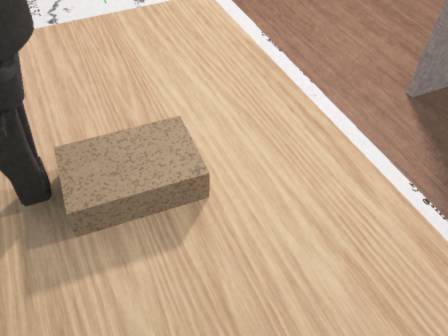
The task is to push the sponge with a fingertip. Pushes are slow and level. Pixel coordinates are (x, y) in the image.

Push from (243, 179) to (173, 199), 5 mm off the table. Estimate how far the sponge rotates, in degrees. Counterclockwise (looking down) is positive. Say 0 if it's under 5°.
-16
